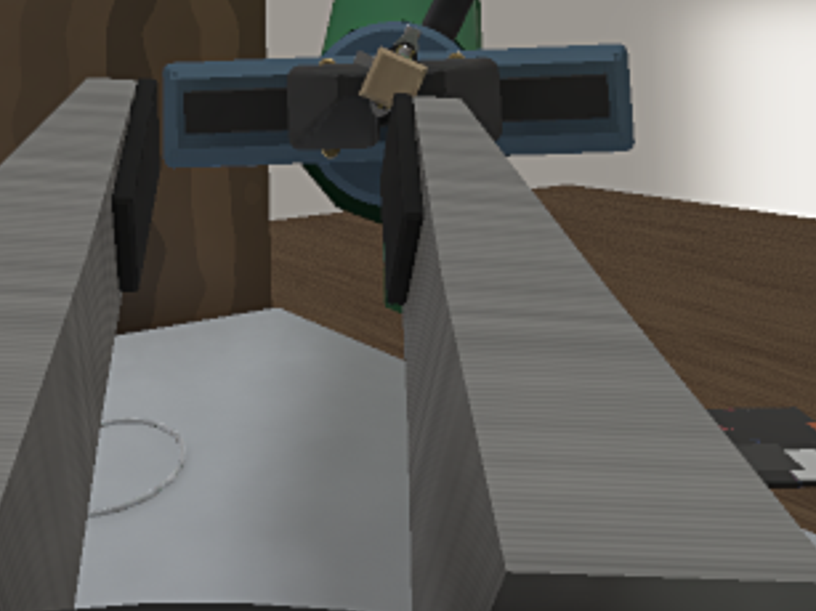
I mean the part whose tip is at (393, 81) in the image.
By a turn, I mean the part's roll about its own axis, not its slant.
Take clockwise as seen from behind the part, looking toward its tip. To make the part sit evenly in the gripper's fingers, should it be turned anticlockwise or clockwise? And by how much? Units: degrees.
clockwise, 26°
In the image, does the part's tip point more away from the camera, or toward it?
toward
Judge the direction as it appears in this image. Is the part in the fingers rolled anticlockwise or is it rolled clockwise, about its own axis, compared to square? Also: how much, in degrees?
clockwise, 26°
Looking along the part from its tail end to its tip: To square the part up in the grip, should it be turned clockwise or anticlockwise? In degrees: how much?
clockwise, 26°
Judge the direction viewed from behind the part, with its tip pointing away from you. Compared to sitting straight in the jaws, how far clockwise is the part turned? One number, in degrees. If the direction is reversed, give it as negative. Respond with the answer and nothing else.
-26
